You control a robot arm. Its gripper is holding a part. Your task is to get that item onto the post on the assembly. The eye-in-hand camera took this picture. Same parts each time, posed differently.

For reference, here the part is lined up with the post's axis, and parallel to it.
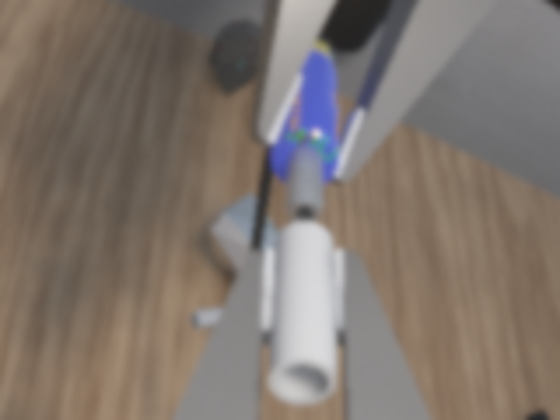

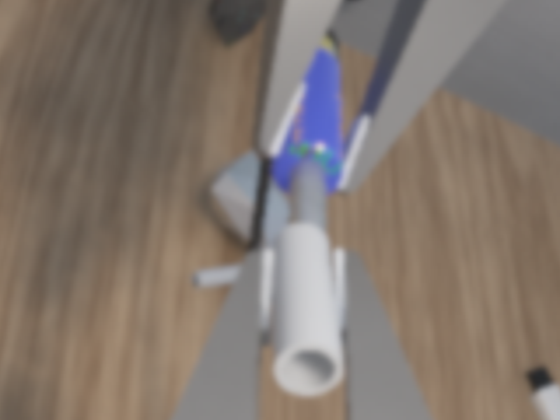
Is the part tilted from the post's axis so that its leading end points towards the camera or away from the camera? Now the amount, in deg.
Away, 11 degrees
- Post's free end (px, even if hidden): (307, 237)
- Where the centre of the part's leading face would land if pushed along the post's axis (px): (300, 234)
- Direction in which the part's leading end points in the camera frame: [-0.05, -0.61, 0.79]

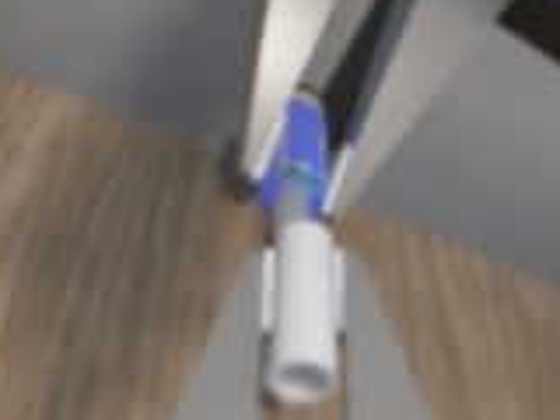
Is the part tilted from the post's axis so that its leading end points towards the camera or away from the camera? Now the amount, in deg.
Towards, 9 degrees
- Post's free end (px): (289, 240)
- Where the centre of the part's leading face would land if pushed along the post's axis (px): (303, 234)
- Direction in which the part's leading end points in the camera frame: [-0.01, -0.68, 0.73]
